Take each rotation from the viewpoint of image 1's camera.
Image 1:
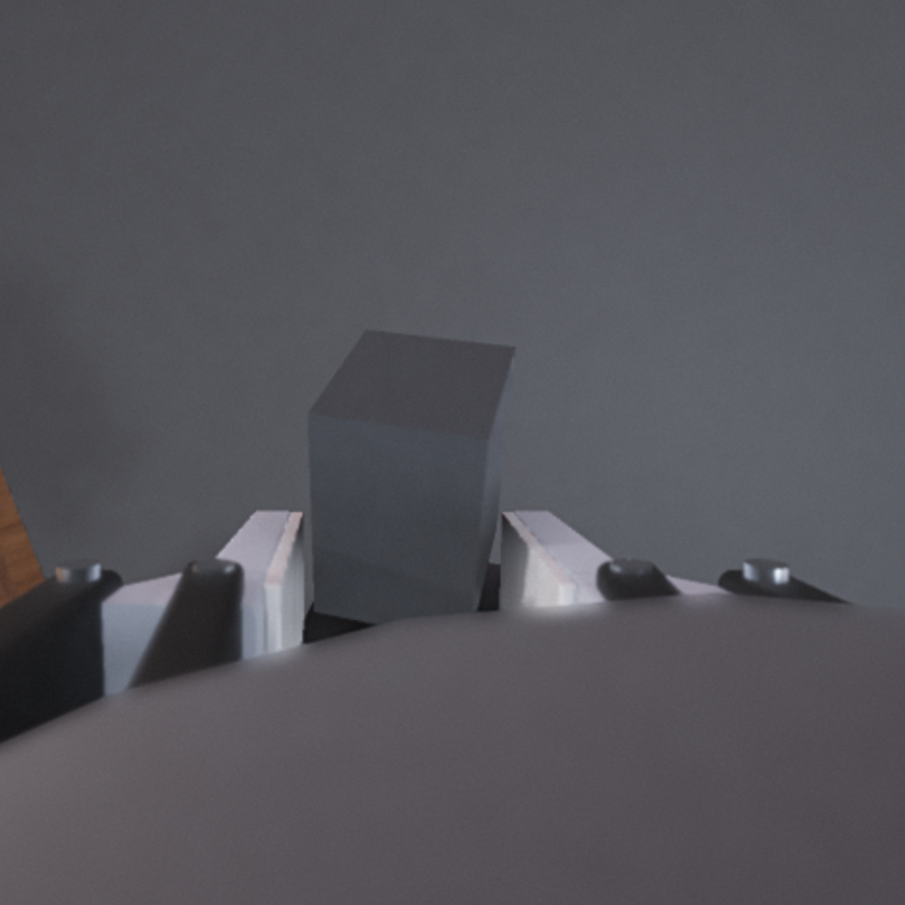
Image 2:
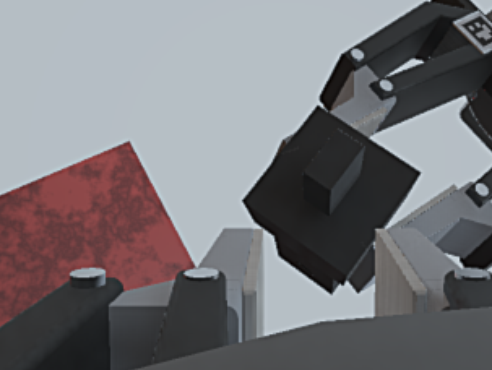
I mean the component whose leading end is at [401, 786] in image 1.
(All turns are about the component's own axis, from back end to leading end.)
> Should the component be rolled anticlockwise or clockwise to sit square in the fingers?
Anticlockwise
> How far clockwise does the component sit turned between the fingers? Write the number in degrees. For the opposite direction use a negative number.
15.9
